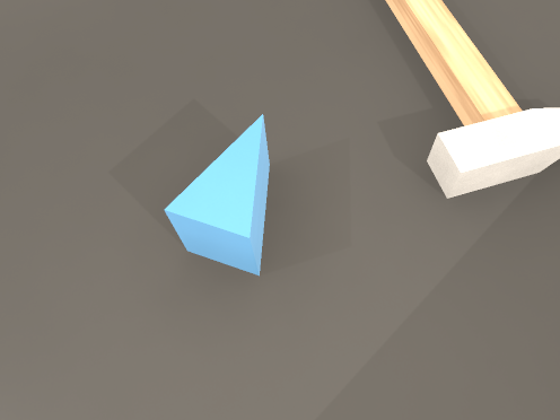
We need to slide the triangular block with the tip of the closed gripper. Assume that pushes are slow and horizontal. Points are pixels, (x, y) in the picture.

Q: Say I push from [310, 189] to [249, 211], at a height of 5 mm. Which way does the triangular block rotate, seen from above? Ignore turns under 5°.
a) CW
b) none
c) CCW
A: c
